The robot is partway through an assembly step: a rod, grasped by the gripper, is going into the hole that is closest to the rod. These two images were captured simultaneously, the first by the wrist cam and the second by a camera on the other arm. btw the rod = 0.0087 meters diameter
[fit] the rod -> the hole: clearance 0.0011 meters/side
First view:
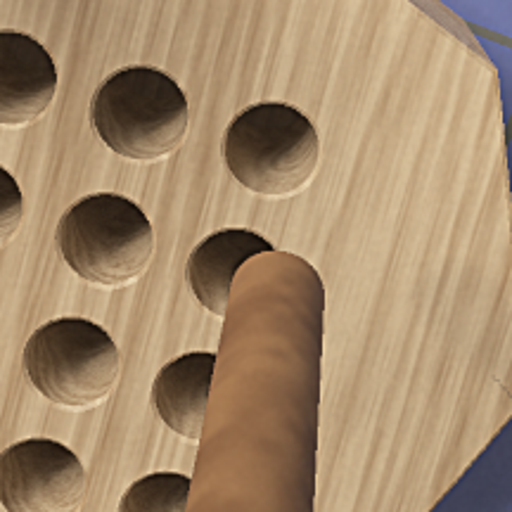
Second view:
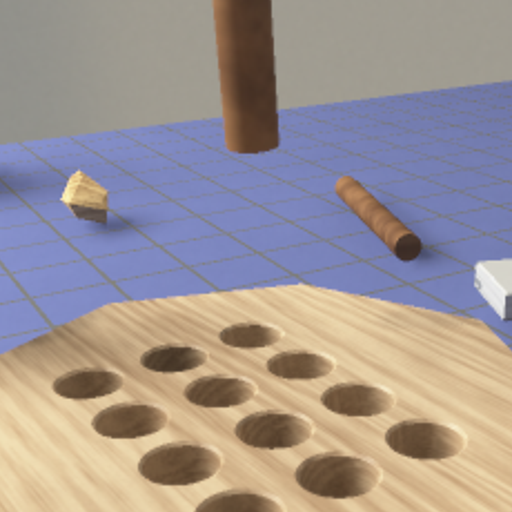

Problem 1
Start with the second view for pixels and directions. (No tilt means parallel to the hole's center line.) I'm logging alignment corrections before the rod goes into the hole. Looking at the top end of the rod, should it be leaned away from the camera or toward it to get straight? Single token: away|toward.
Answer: away
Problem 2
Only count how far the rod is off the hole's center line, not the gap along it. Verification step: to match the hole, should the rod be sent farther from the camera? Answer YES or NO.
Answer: YES
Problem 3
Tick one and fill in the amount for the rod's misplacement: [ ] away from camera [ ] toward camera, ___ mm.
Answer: Toward camera, 1.7 mm
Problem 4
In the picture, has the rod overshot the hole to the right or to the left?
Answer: It has overshot to the right.
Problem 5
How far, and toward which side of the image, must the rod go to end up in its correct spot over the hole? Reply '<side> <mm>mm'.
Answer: left 1.9mm
